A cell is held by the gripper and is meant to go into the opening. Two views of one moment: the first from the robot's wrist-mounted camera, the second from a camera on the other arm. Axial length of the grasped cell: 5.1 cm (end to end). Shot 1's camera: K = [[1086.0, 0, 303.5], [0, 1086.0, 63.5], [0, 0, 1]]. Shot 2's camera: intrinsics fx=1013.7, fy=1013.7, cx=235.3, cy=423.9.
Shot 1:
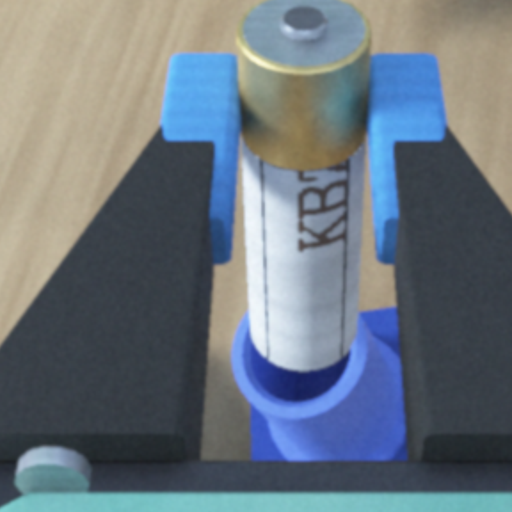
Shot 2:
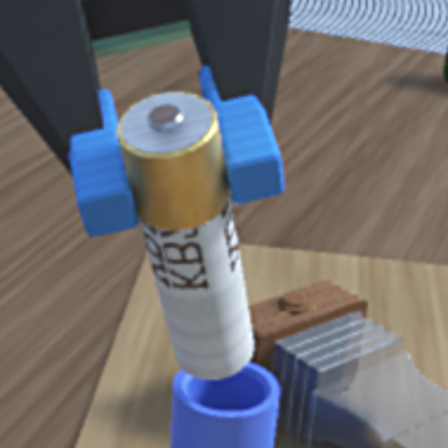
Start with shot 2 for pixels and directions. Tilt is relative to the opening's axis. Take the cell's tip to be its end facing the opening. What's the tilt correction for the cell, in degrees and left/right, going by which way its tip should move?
10° left

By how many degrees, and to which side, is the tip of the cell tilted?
10° to the right

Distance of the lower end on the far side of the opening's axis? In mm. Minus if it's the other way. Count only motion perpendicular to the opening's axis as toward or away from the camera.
-0.4

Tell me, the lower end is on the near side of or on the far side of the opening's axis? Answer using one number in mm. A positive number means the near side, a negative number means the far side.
0.4

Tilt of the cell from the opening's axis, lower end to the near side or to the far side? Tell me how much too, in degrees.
20° to the far side

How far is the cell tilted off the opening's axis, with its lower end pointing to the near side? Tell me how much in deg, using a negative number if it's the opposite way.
-20

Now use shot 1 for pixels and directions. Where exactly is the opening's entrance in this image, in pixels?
(298, 347)

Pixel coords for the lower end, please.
(304, 327)

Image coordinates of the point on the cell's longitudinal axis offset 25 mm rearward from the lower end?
(304, 195)

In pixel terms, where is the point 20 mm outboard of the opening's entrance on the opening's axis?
(259, 294)

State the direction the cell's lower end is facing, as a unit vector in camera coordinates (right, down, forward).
[0.00, 0.78, 0.62]

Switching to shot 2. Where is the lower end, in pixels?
(214, 349)

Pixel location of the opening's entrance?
(226, 386)

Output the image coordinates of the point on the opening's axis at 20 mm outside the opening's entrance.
(234, 289)

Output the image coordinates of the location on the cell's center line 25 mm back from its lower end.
(193, 250)

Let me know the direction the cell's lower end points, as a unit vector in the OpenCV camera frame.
[0.12, 0.58, 0.81]

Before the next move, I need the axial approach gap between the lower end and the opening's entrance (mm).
7.8

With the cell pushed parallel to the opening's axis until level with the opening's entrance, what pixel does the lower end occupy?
(211, 386)

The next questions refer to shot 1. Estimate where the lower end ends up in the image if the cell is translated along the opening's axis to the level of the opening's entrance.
(317, 347)
